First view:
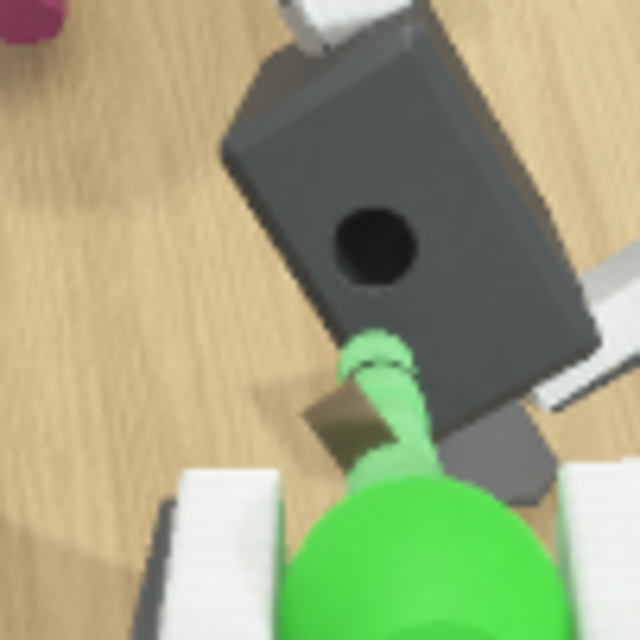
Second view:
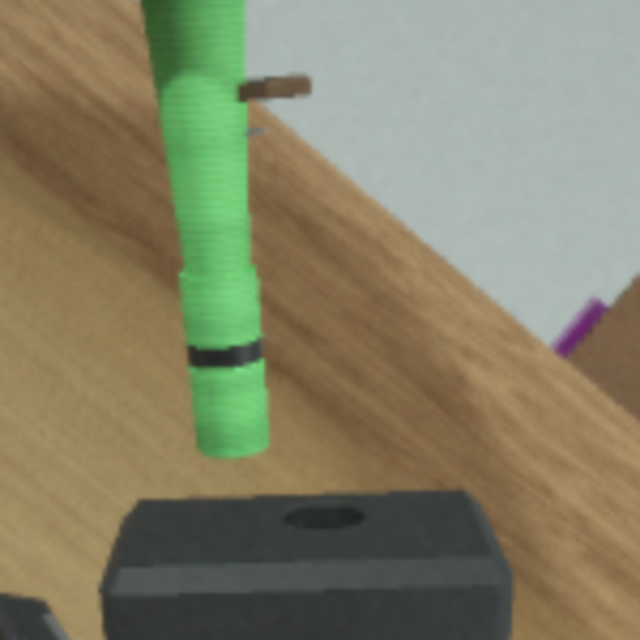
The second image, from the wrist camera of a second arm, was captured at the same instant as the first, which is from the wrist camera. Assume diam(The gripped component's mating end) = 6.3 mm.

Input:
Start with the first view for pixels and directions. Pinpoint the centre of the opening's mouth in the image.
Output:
(372,249)
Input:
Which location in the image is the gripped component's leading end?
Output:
(374,368)
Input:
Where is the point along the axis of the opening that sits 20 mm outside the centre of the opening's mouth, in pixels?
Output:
(370,311)
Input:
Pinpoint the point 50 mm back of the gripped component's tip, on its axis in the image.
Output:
(422,634)
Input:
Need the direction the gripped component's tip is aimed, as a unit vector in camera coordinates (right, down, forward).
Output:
[-0.01, -0.32, 0.95]
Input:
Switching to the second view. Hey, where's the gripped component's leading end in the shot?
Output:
(233,446)
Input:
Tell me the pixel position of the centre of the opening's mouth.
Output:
(324,514)
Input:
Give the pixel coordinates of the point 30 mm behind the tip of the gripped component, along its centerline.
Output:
(198,58)
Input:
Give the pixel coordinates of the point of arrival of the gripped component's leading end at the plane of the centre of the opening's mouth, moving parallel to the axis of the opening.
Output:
(235,500)
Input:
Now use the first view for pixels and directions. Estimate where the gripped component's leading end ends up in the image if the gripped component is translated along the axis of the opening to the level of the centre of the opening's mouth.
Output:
(374,351)
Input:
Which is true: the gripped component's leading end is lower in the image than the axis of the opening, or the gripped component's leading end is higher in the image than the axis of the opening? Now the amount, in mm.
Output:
lower, 8.8 mm
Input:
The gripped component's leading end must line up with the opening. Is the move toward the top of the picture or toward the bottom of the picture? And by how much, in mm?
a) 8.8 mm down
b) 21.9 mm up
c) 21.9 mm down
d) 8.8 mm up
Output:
d
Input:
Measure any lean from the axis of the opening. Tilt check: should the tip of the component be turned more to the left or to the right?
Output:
right
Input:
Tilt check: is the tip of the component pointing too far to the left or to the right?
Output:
left
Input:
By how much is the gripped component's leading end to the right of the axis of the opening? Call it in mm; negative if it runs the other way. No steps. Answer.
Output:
0.3
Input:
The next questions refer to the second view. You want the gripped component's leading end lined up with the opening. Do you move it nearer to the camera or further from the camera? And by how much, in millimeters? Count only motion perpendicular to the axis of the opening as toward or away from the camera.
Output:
nearer, 4.5 mm
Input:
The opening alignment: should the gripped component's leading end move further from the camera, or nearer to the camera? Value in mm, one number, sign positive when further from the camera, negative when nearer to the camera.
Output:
-4.5
